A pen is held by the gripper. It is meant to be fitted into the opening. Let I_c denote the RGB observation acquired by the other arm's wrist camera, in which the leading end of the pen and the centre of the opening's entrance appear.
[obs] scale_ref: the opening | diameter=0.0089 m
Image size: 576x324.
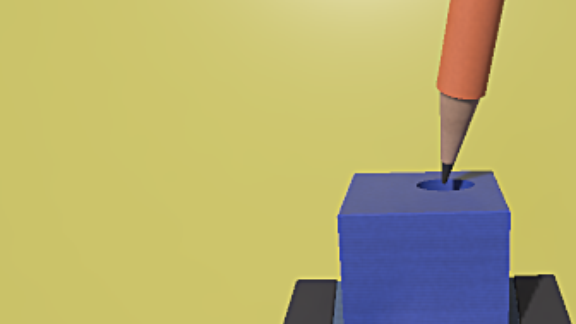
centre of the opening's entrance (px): x=445, y=184
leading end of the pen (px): x=444, y=182
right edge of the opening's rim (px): x=474, y=184
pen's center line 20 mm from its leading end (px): x=467, y=52
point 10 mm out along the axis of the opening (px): x=444, y=116
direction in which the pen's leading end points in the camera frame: [-0.14, 0.78, 0.61]
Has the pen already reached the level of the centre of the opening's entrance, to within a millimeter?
yes
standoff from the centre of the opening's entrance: 0.2 mm
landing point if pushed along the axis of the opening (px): x=444, y=184
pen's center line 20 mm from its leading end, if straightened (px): x=442, y=43
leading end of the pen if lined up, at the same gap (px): x=445, y=183
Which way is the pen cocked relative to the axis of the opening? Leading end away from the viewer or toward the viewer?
away
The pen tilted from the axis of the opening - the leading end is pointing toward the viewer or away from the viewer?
away
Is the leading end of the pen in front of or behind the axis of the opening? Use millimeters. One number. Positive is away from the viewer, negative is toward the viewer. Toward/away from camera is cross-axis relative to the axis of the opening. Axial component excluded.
0.3
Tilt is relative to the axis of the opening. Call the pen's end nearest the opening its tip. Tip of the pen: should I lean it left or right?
Right.
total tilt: 18 degrees
